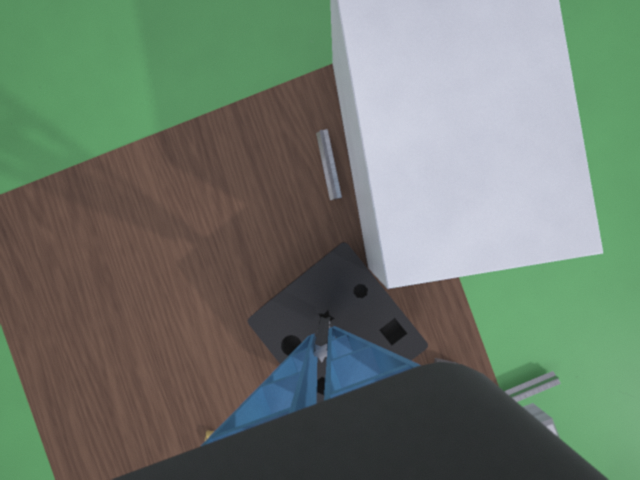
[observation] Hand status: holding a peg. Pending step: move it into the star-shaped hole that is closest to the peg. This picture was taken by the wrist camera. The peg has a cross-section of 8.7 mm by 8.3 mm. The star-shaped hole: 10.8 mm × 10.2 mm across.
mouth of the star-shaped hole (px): (325, 318)
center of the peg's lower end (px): (326, 322)
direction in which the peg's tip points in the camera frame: [0.06, -0.02, 1.00]
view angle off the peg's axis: 15 deg
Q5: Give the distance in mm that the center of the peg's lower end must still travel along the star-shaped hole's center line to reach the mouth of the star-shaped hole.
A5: Hard to tell when looking along the axis: roughly 0 to 19 mm. A look from the side would settle it.
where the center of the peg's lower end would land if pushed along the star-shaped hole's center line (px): (326, 320)
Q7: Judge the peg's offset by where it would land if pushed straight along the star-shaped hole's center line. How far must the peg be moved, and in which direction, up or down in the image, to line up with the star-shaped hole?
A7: 1.1 mm up
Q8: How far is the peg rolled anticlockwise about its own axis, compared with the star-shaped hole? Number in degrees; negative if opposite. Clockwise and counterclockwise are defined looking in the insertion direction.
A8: -18
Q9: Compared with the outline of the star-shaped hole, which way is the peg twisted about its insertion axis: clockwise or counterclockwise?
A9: It's twisted clockwise.
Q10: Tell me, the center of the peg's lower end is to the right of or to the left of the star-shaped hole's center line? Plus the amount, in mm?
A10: right, 0.4 mm
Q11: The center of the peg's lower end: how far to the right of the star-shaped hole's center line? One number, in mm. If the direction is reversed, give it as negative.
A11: 0.4
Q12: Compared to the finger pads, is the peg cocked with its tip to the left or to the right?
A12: right
